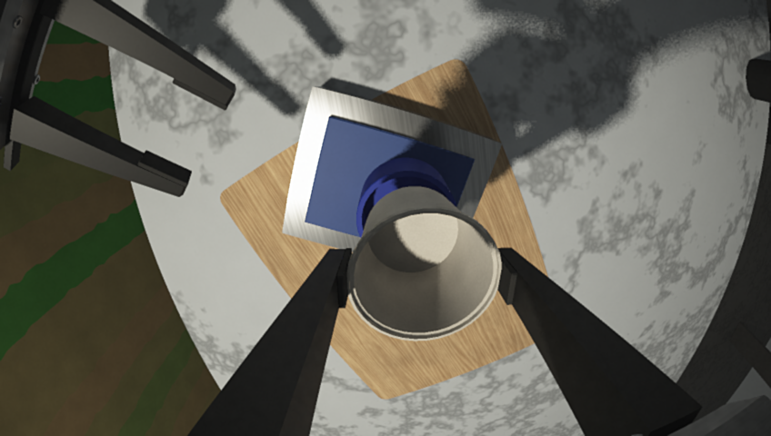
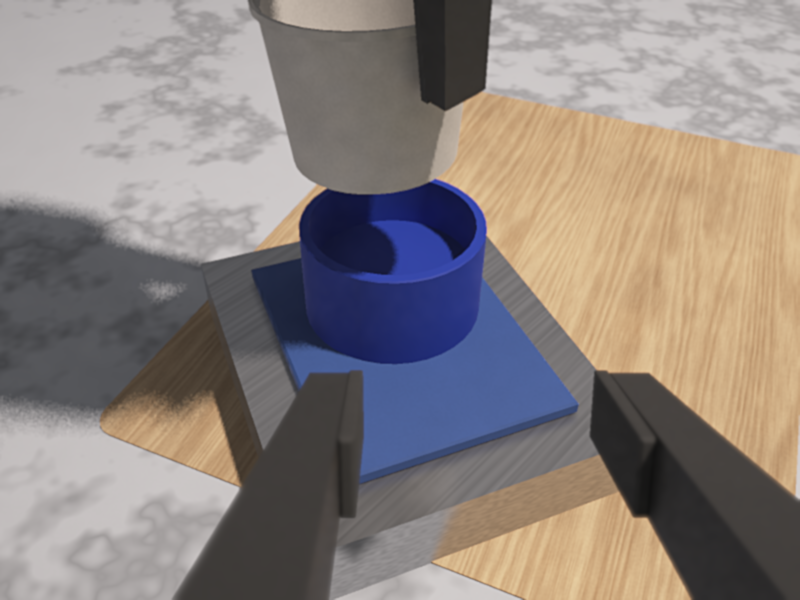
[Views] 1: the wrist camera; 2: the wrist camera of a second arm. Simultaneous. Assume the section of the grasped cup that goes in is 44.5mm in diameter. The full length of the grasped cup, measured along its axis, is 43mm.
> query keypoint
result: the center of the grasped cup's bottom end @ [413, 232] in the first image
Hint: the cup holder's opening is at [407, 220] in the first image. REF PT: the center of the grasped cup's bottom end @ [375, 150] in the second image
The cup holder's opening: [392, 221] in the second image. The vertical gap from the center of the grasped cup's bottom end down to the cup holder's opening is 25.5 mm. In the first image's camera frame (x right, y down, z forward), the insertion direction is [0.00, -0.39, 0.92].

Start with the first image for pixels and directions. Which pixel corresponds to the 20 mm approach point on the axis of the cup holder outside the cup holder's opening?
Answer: [409, 237]
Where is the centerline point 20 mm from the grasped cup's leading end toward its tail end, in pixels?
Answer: [418, 252]
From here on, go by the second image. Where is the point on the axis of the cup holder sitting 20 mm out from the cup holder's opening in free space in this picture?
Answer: [393, 163]
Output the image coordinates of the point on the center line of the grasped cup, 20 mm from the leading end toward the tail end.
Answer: [371, 80]
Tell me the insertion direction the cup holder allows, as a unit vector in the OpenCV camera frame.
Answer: [-0.01, 0.75, 0.66]
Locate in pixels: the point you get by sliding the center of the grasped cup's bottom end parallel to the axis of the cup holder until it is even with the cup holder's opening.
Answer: [376, 226]
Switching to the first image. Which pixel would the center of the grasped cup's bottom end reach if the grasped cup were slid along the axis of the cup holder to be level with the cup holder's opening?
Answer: [409, 211]
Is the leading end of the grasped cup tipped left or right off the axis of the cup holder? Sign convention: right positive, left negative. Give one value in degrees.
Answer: -3
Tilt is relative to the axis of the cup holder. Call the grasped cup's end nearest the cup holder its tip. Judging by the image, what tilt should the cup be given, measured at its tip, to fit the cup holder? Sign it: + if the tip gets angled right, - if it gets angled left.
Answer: 3°
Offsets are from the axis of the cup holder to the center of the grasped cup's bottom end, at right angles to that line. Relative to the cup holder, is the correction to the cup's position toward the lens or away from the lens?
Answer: Away from the lens
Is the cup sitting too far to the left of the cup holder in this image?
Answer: No
